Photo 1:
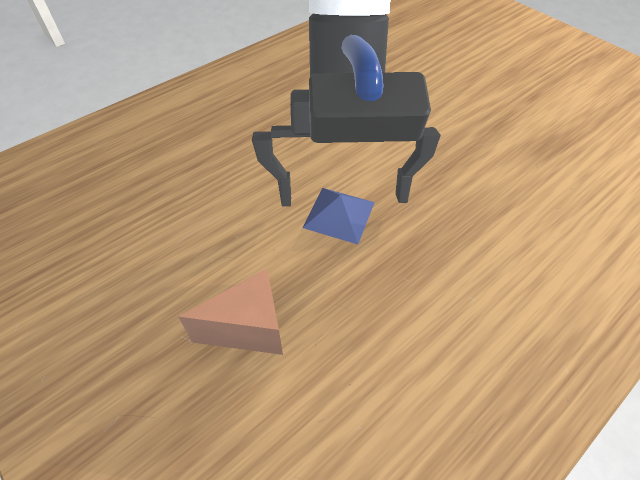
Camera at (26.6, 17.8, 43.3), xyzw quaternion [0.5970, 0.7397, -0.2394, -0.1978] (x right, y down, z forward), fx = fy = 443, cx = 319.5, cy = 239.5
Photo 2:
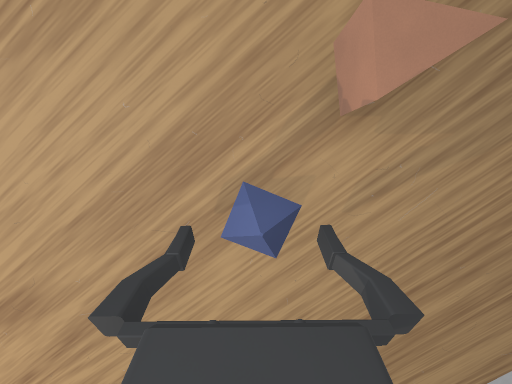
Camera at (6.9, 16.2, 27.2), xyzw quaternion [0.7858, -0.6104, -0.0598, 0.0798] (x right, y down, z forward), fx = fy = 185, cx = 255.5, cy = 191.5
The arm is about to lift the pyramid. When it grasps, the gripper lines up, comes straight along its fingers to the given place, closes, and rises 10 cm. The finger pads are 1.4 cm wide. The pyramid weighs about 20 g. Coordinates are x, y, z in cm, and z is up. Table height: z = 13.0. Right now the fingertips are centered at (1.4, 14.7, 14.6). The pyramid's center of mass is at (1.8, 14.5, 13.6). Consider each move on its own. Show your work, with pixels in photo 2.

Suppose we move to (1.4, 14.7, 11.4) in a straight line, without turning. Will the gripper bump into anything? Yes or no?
Path of the gripper's tip: (255, 233) to (255, 218)
Height above the table: 1.6 cm to -1.6 cm
After 1.3 cm, a finger hits the table at (192, 234).
Answer: Yes

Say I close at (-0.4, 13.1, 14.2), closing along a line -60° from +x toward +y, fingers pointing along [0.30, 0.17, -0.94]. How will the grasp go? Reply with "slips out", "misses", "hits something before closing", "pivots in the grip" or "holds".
Open fingertips: (215, 271) and (328, 241)
Their height above the table: 1.2 cm
Way in: clear.
Between the pads: nothing. They close 0.2 cm short of it.
Answer: misses
